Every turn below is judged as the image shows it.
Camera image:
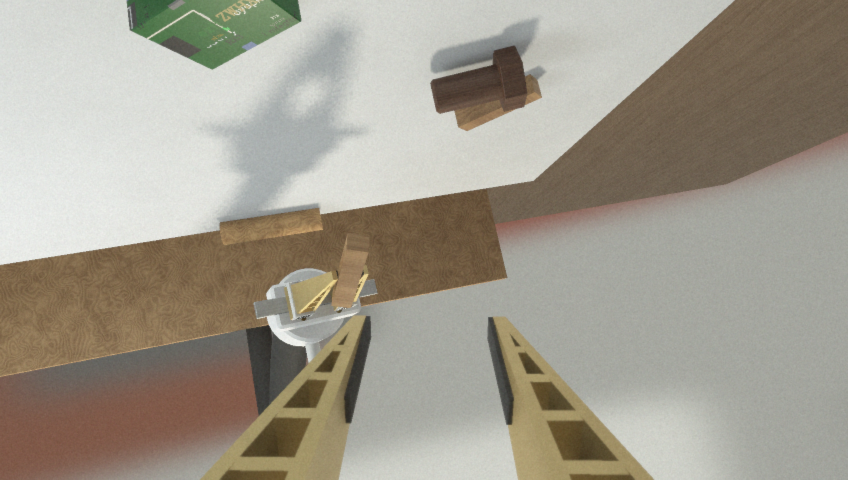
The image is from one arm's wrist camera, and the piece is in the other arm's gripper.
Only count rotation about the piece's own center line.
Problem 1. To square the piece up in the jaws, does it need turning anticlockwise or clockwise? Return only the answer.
anticlockwise
